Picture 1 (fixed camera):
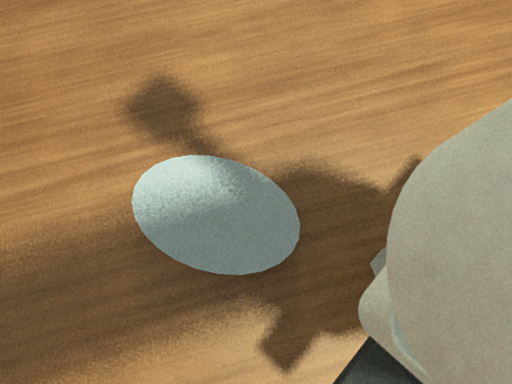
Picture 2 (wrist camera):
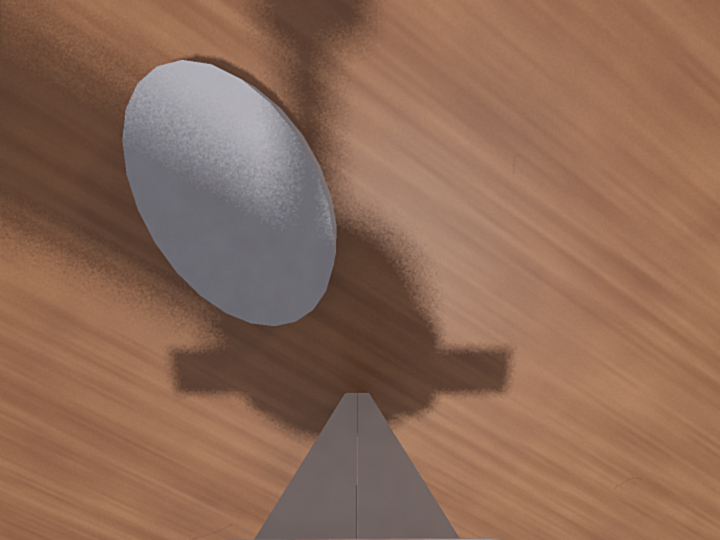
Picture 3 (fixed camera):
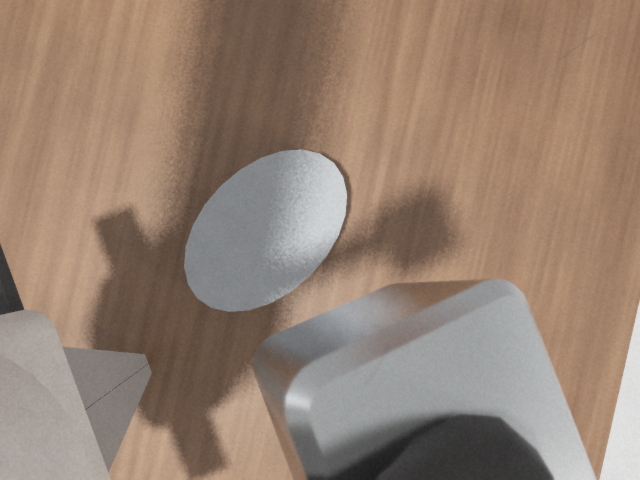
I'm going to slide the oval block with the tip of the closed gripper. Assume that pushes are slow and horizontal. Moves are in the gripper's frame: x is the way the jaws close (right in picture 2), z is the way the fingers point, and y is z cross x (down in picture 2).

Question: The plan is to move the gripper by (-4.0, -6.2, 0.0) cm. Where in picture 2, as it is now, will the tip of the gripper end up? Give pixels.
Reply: (239, 257)

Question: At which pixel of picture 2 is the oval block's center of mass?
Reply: (240, 202)

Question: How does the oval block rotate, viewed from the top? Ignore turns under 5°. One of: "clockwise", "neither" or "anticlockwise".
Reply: clockwise

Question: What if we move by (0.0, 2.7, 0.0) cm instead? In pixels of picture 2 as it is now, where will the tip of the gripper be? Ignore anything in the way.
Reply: (357, 464)

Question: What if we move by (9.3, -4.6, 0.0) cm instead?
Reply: (615, 301)

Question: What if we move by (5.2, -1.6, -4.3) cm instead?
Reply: (545, 459)
